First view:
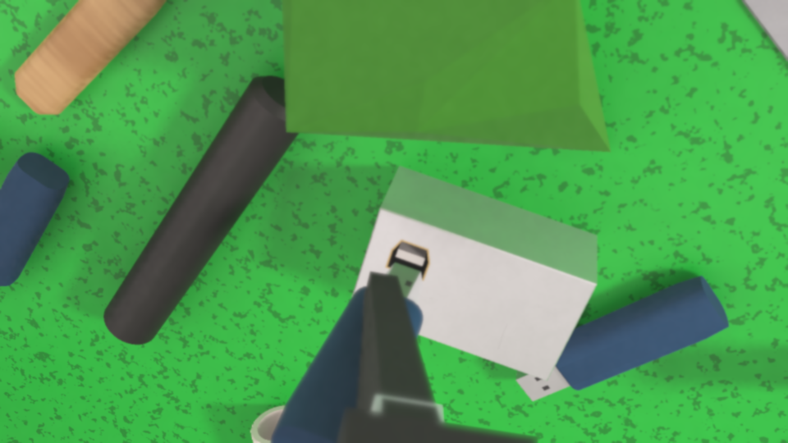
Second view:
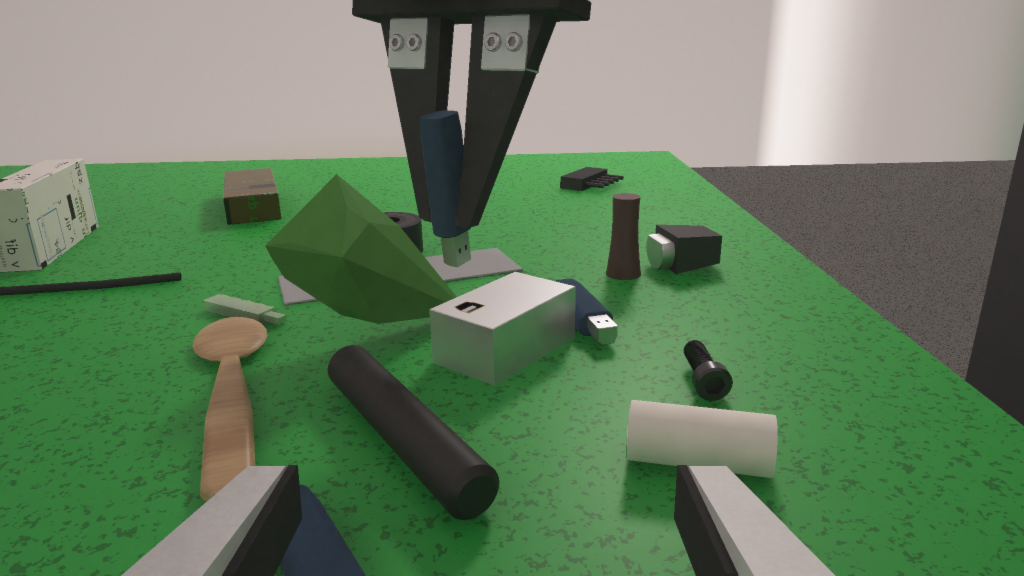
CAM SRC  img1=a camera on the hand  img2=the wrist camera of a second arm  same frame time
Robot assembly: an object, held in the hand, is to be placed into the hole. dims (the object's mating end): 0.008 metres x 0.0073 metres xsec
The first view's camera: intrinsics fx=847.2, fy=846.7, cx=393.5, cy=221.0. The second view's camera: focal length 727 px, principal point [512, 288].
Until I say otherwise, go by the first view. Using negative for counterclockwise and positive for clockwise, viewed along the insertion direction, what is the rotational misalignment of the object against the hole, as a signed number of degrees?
-3.8°
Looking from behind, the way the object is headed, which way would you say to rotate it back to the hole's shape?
Clockwise.
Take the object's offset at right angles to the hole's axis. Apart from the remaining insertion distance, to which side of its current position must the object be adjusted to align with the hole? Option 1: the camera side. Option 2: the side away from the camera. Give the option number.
2
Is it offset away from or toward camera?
Toward
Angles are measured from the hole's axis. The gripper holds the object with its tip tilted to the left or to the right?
The tip is tilted to the right.
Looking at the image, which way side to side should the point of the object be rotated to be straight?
Left
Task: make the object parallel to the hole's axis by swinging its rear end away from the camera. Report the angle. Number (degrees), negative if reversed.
0.3
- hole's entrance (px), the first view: [409, 259]
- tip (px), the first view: [404, 280]
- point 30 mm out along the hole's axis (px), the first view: [381, 339]
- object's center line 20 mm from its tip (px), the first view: [375, 335]
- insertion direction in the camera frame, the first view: [0.20, -0.49, 0.85]
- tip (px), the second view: [456, 262]
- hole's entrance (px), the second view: [468, 306]
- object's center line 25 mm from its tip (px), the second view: [448, 195]
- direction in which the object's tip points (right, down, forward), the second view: [0.08, 0.91, 0.41]
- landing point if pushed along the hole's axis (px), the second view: [458, 303]
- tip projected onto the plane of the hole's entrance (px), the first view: [418, 241]
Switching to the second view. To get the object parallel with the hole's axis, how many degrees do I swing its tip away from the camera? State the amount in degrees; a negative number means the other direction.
-3.6
